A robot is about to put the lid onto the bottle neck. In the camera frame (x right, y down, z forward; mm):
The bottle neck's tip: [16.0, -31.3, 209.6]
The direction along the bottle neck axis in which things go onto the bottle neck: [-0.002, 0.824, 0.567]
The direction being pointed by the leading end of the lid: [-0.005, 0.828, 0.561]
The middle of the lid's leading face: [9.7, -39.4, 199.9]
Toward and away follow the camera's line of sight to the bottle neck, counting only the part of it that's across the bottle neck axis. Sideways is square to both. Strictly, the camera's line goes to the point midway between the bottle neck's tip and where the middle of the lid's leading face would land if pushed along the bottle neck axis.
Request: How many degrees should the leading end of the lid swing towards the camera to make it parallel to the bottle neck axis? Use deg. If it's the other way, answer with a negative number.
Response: 0
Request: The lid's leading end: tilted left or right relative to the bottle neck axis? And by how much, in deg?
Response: 0°
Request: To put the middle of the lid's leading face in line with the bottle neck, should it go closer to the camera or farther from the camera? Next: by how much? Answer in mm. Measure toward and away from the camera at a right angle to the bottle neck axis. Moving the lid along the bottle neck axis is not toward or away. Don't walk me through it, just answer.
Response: 3.9 mm farther
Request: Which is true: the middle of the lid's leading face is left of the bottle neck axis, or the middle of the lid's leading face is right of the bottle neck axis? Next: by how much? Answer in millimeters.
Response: 6.1 mm left
